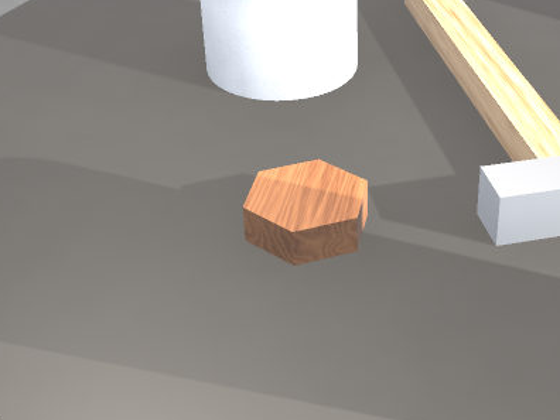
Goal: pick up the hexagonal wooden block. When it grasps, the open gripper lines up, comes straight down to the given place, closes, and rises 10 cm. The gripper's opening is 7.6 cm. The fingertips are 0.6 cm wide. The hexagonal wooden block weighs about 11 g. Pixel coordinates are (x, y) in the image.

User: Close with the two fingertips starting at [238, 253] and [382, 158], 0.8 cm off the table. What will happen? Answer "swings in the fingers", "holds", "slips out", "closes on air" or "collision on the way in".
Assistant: holds
